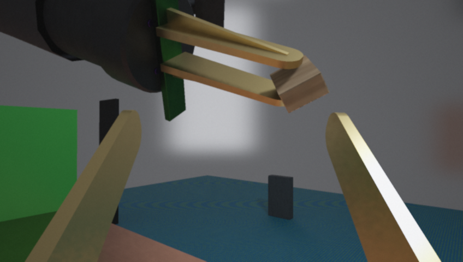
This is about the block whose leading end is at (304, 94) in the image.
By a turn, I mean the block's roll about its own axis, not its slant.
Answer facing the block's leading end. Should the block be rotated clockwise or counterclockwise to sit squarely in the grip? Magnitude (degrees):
Clockwise, 32°

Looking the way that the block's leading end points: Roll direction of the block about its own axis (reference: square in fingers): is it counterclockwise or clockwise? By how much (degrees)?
Clockwise, 32°

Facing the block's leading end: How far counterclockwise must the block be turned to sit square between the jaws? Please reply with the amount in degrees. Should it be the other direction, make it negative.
-32

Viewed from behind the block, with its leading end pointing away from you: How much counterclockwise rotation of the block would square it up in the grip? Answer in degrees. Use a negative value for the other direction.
32
